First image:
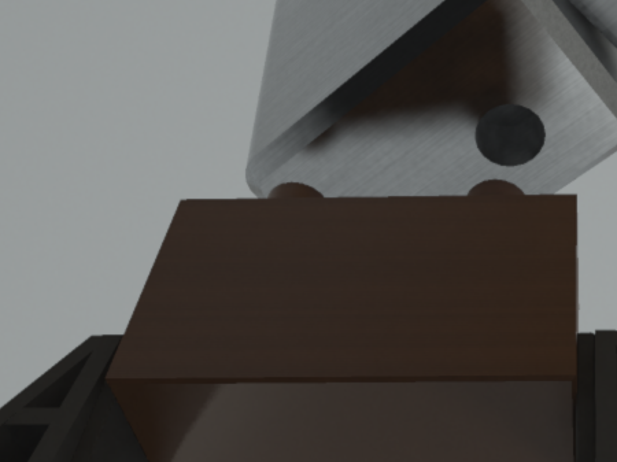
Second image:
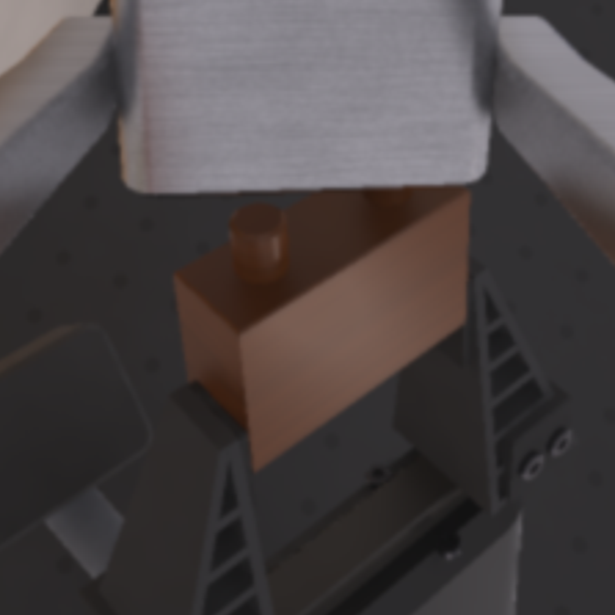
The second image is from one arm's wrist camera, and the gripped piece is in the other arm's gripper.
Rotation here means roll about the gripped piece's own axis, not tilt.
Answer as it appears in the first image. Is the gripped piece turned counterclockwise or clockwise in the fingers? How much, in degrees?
0°
